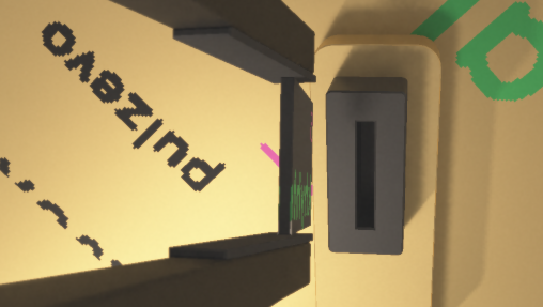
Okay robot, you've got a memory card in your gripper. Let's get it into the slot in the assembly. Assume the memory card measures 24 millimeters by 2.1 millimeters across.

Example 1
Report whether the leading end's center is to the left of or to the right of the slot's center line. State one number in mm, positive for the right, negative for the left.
-12.6
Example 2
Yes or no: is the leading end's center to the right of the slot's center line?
No
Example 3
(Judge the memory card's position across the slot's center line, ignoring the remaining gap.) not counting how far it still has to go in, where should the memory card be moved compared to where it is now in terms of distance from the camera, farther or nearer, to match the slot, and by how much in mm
farther, 7.0 mm
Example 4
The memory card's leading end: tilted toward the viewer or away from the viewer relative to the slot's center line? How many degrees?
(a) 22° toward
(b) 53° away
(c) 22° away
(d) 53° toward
c
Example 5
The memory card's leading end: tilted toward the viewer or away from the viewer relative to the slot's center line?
Away
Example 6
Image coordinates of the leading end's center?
(306,164)
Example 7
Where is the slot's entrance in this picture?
(365,176)
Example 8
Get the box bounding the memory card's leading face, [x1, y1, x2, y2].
[300, 103, 313, 225]
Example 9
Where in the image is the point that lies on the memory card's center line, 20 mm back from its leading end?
(295,159)
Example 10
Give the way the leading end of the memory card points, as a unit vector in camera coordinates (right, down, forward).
[0.06, 0.00, 1.00]
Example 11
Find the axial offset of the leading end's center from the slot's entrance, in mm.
21.0
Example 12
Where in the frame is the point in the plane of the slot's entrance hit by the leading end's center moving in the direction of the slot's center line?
(320,132)
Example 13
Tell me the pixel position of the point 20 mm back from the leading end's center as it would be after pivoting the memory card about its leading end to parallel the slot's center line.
(289,204)
